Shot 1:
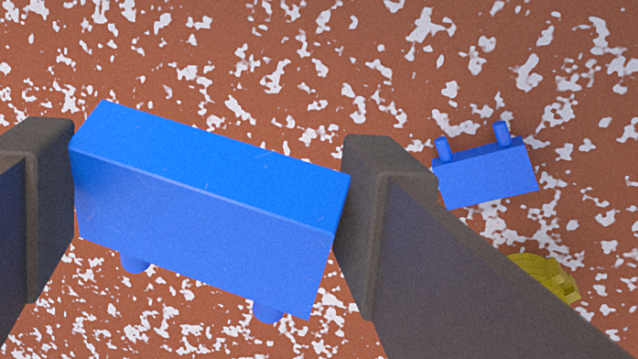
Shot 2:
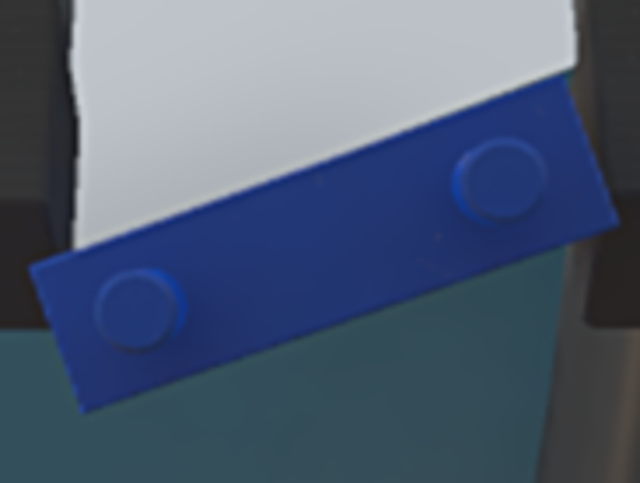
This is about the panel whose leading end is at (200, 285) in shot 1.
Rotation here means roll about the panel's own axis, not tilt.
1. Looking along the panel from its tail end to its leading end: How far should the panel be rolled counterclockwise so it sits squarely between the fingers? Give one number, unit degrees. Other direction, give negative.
+19.3
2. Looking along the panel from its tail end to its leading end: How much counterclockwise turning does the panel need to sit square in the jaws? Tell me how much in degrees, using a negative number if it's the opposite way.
+19.3
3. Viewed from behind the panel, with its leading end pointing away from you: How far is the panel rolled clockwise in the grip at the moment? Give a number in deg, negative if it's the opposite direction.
+19.3
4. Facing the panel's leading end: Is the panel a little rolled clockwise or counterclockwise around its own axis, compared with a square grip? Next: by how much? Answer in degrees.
counterclockwise, 19.3 deg
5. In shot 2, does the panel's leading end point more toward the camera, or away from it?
toward
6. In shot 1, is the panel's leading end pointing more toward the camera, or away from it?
away
